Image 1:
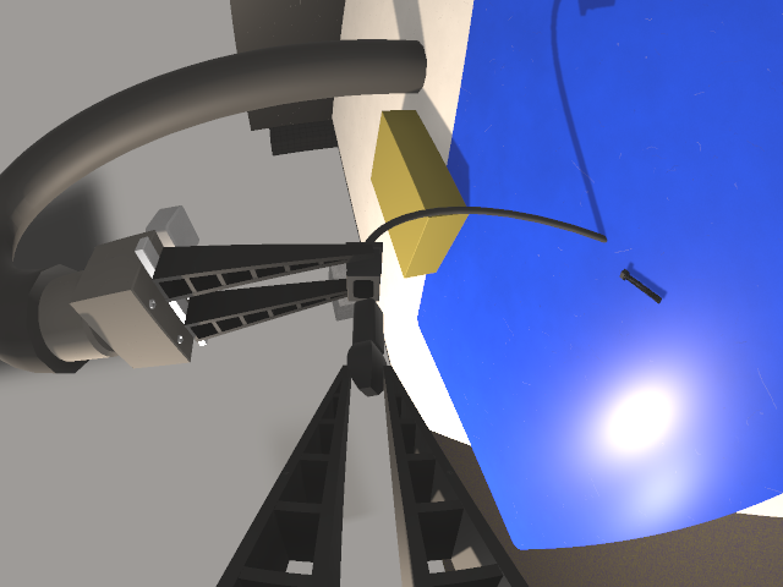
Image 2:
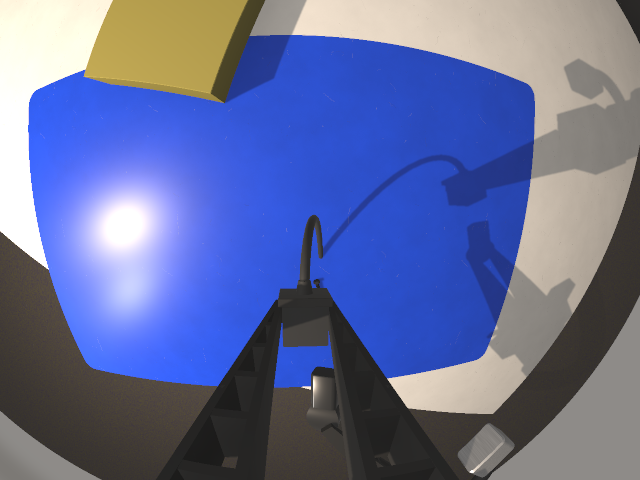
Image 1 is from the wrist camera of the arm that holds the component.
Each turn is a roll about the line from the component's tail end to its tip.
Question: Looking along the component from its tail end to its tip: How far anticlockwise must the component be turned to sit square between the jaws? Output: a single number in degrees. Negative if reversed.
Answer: -23
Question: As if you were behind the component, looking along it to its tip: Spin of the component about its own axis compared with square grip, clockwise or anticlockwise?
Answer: anticlockwise
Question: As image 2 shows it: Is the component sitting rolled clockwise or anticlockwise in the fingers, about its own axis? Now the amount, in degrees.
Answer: 23° clockwise
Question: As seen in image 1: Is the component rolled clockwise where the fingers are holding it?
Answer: no
